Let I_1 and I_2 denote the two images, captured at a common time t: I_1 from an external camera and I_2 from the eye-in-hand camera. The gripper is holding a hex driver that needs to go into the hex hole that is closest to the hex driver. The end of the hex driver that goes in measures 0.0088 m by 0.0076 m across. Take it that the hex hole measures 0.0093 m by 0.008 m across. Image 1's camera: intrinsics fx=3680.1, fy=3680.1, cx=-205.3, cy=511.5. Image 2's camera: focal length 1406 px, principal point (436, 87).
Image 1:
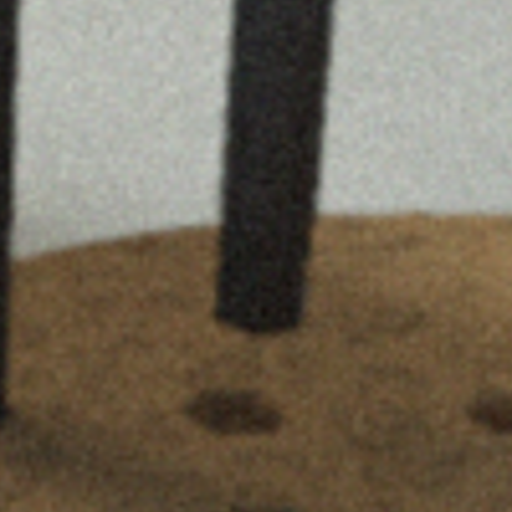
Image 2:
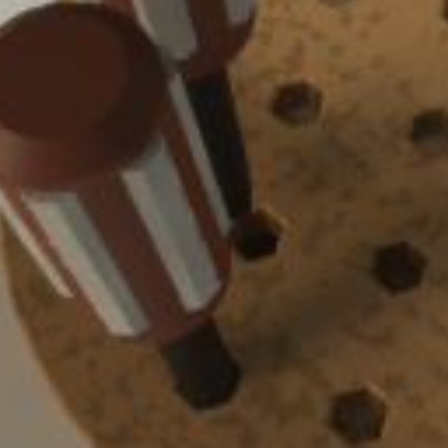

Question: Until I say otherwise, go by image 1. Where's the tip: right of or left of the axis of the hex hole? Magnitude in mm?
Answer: 1.2 mm right
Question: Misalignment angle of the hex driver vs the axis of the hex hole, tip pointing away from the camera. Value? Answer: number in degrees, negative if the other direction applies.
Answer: 1.4
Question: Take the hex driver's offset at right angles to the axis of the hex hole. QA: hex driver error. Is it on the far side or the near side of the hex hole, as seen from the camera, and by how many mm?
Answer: Far side, 4.5 mm
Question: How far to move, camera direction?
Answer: 4.5 mm toward the camera.
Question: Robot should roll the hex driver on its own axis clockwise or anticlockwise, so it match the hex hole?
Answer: clockwise
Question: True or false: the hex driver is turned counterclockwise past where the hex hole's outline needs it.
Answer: True
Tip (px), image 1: (259, 320)
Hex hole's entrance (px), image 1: (239, 411)
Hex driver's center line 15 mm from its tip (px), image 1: (271, 161)
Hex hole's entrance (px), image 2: (255, 232)
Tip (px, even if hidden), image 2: (227, 199)
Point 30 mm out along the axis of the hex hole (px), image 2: (231, 153)
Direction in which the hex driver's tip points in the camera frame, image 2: [-0.02, 0.47, 0.88]
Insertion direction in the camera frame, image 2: [0.00, 0.47, 0.88]
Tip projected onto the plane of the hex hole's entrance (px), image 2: (233, 216)
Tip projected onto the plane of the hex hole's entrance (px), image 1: (254, 391)
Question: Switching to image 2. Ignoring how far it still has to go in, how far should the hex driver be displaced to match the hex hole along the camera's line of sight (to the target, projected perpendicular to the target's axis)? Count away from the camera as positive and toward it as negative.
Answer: -4.0 mm
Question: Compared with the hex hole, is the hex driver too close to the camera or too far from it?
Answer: Too far
